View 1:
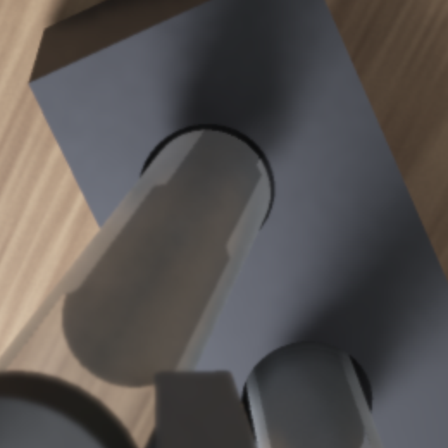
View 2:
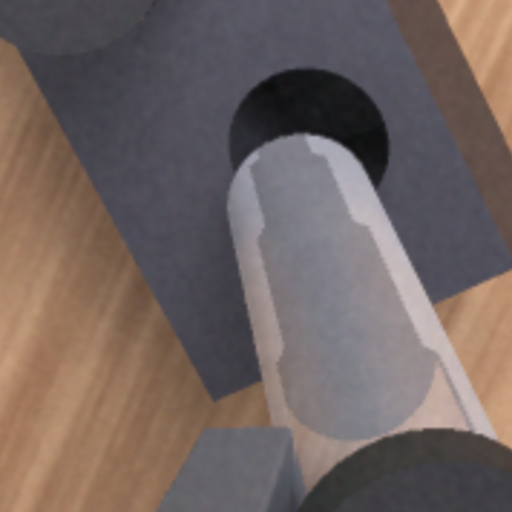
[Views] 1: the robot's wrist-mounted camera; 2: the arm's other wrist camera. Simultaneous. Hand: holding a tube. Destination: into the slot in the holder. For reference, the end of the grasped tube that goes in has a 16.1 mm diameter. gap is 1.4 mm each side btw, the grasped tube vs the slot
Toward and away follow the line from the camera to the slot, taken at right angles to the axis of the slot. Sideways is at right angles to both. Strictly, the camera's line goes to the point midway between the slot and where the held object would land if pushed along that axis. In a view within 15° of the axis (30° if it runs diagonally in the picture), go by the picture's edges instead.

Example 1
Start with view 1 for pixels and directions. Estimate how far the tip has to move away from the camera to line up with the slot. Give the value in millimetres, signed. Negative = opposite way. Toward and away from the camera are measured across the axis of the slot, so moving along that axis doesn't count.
3
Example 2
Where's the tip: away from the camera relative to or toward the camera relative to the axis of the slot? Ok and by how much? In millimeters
toward, 3 mm
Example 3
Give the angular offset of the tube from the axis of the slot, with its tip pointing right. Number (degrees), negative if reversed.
13
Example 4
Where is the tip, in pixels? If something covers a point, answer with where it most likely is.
(210, 187)
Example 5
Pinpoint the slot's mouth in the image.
(206, 190)
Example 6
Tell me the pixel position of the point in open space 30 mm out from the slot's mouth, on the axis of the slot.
(220, 262)
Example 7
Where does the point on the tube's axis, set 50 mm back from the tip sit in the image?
(124, 329)
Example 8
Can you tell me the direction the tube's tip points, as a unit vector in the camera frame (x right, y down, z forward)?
[0.22, -0.24, 0.95]
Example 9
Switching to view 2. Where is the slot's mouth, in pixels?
(309, 146)
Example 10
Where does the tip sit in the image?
(299, 202)
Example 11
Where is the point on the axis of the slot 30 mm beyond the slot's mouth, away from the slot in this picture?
(272, 228)
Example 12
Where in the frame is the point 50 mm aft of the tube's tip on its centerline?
(359, 374)
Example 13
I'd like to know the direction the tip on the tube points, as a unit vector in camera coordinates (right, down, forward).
[-0.24, -0.25, 0.94]
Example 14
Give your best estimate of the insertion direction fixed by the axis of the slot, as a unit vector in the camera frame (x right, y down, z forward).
[-0.01, -0.27, 0.96]
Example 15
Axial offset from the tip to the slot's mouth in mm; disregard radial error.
10 mm
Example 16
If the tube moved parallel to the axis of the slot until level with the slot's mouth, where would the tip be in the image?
(310, 174)
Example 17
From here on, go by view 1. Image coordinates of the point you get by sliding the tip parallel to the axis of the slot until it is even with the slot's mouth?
(206, 166)
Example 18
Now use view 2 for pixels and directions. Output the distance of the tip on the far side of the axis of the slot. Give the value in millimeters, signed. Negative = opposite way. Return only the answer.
3
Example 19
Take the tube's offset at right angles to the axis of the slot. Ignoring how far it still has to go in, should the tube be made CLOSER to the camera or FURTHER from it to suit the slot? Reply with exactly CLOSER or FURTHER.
CLOSER
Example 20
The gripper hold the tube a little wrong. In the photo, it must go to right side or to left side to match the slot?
Left side
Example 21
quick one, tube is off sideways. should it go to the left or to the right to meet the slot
to the left
